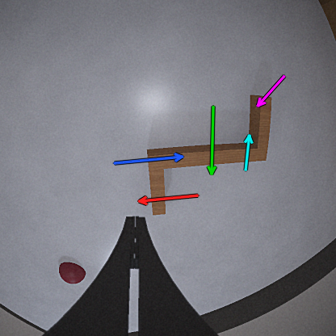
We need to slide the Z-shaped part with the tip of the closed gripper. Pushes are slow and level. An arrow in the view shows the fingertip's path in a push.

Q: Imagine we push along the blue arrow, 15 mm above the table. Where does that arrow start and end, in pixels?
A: From (114, 163) to (181, 156)

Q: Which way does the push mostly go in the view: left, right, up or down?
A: right

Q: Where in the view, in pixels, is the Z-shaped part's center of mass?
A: (210, 154)

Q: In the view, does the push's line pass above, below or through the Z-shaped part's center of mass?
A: Through it

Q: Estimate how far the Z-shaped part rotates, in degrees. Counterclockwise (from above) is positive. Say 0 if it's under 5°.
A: 0
